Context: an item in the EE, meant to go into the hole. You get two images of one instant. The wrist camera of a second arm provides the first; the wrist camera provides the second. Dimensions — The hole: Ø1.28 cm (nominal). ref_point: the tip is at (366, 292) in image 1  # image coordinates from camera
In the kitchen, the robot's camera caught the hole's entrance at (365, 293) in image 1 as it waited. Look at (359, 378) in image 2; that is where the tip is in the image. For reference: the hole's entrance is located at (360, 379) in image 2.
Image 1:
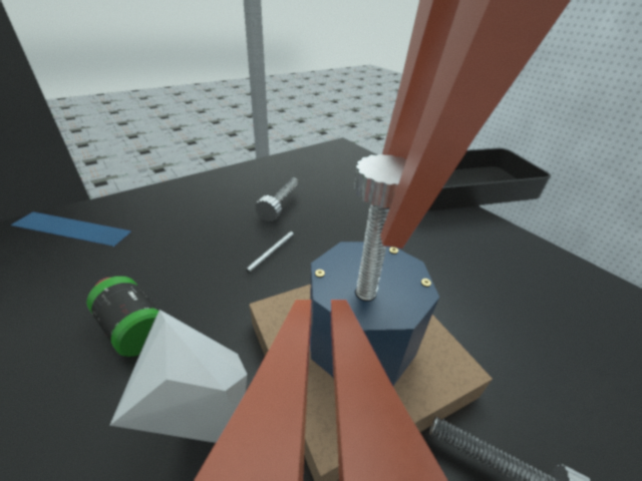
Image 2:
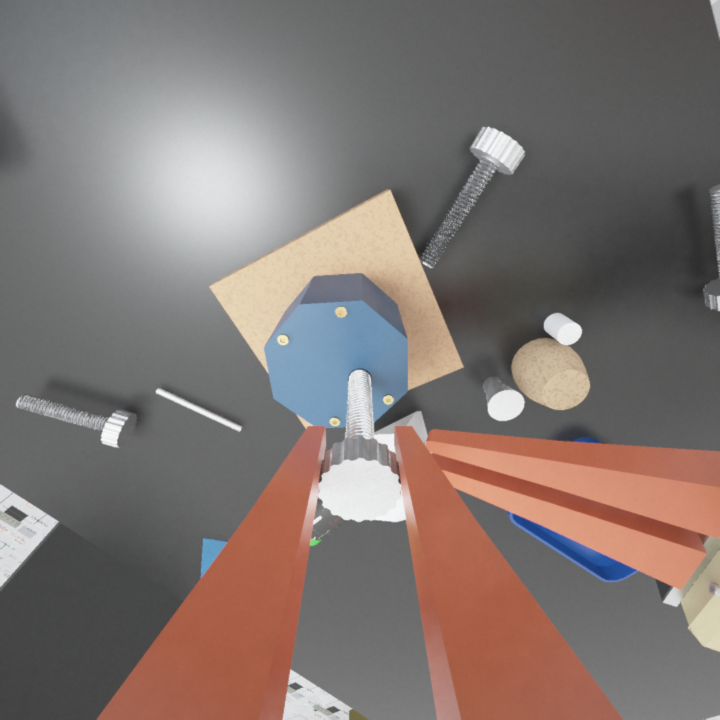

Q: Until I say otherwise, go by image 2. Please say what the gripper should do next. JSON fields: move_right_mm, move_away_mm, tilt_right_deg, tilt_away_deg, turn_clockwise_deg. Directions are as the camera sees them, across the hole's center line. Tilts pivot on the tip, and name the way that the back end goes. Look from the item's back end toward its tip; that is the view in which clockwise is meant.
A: {"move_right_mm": 0.1, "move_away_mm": 0.2, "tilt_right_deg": 0, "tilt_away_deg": 0, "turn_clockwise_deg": 0}
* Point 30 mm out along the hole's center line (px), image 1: (373, 254)
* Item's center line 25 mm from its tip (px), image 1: (372, 260)
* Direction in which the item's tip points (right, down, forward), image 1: [-0.05, 0.78, 0.62]
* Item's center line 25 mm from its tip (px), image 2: (359, 404)
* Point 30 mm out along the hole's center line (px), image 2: (359, 410)
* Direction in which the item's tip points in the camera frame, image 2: [0.00, -0.44, 0.90]
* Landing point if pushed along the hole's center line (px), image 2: (359, 378)
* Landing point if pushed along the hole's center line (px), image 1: (366, 293)
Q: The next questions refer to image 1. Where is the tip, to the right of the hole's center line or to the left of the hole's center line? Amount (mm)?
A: Right, 0.2 mm
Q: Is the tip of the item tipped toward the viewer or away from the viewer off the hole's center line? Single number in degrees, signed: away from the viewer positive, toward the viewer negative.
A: 0
